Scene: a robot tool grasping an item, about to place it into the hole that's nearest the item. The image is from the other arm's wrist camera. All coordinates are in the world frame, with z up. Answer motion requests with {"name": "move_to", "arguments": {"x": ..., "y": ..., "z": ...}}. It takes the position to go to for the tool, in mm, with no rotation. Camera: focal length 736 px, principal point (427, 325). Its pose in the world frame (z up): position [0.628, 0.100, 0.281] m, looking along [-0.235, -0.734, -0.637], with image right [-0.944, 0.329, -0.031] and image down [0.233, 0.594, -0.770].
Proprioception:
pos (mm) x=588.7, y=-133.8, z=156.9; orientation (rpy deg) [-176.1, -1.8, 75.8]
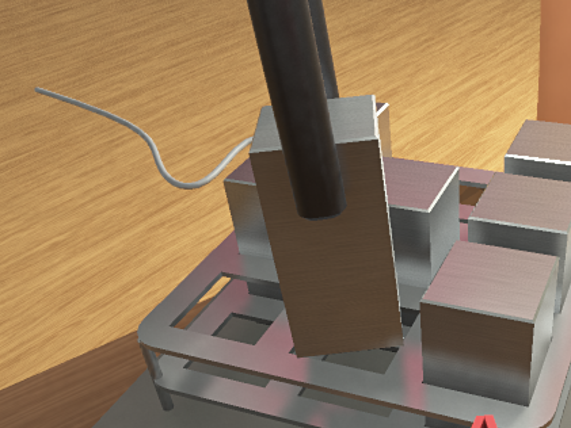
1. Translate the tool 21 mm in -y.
{"name": "move_to", "arguments": {"x": 588.7, "y": -154.8, "z": 156.9}}
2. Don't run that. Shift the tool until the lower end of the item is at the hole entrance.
{"name": "move_to", "arguments": {"x": 585.8, "y": -139.0, "z": 147.1}}
